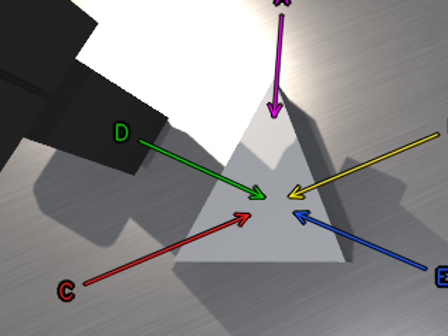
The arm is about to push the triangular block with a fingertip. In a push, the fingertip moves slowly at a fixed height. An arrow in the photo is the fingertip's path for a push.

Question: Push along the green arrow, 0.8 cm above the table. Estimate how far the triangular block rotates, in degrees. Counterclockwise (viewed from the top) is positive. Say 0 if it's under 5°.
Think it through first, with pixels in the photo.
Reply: The push goes from [139, 140] to [263, 197].
In the photo, it goes mostly right.
The center of mass is at [273, 200].
The push's line passes through the center of mass.
Pushing right, through the center of mass, slides it with almost no turn.
Answer: 0
